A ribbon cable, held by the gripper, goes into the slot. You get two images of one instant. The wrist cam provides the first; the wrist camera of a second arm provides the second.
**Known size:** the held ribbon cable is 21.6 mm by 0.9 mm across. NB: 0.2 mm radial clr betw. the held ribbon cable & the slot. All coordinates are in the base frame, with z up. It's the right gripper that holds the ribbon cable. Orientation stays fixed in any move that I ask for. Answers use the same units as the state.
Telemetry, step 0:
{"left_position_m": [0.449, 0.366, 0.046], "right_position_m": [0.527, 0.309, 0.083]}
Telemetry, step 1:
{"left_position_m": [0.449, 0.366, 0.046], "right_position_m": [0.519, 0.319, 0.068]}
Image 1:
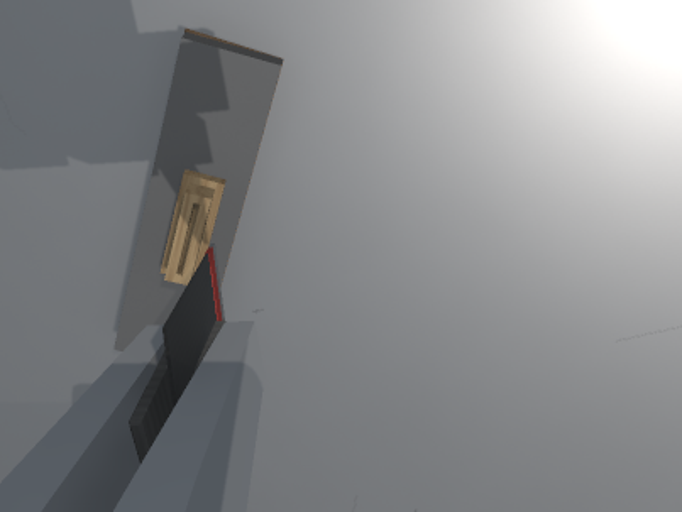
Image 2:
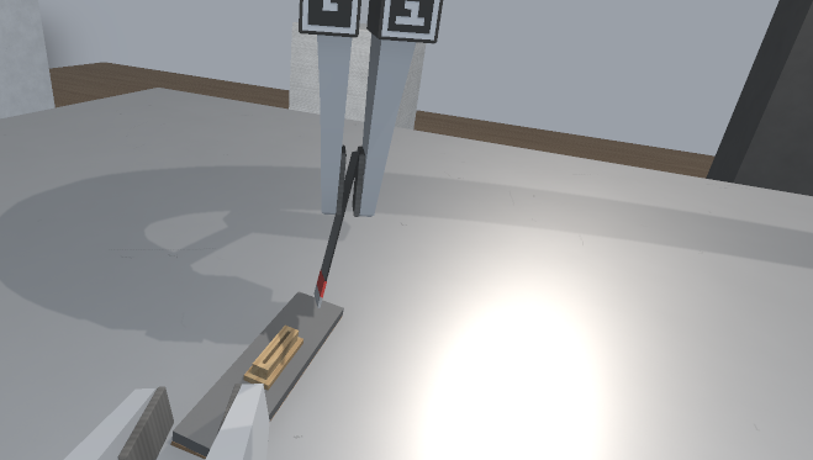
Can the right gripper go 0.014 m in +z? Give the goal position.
[0.519, 0.319, 0.082]
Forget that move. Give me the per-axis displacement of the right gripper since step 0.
[-0.008, 0.010, -0.015]
